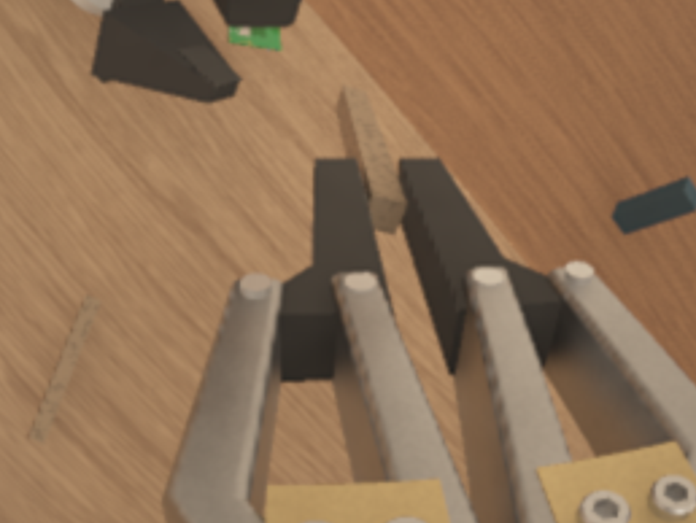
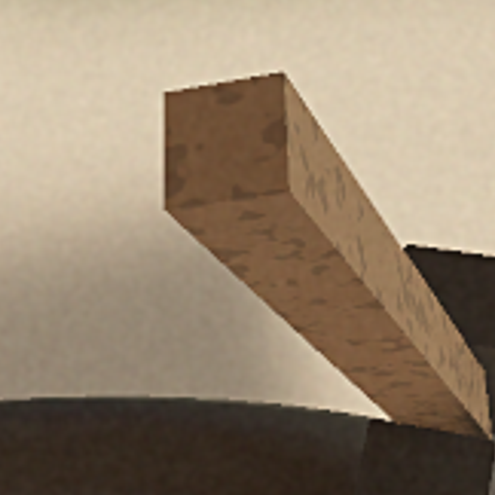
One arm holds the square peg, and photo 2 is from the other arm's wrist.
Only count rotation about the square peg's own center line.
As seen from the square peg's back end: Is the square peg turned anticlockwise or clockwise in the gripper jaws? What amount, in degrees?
16 degrees clockwise
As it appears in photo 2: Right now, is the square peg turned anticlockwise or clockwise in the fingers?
Anticlockwise
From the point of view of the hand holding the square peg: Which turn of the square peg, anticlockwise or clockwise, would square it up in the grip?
Anticlockwise
